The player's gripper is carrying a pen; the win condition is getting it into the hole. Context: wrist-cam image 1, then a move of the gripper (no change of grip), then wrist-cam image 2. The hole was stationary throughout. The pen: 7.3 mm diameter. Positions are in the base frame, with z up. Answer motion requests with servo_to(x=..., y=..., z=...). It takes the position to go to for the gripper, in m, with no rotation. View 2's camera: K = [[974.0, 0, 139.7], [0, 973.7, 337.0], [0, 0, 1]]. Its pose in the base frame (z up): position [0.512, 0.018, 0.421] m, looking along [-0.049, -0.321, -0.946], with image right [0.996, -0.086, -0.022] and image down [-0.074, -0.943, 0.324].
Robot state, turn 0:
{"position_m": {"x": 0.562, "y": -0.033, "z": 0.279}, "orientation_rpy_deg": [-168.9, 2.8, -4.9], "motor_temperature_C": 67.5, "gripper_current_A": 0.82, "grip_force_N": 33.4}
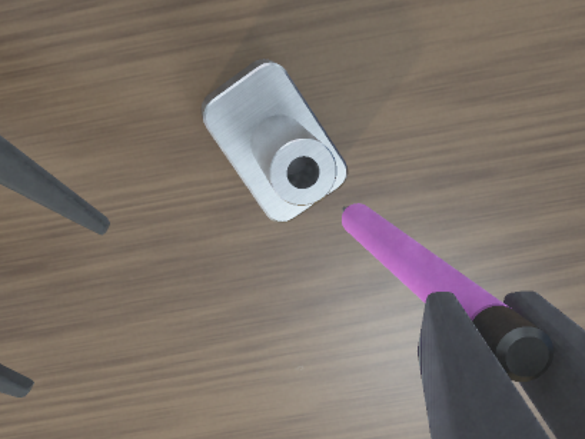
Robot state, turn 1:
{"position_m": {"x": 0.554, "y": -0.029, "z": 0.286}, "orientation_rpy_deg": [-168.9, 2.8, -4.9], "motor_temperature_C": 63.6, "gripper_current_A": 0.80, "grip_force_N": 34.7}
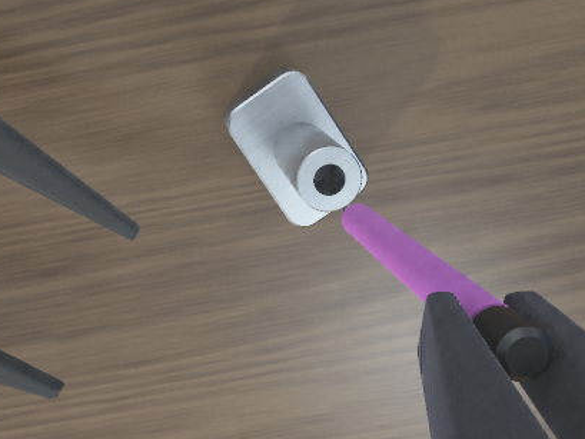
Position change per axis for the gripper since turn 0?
{"x": -0.008, "y": 0.004, "z": 0.007}

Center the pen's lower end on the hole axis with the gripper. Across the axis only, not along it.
servo_to(x=0.557, y=-0.029, z=0.286)

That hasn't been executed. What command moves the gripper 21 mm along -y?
servo_to(x=0.554, y=-0.050, z=0.286)

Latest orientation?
[-168.9, 2.8, -4.9]
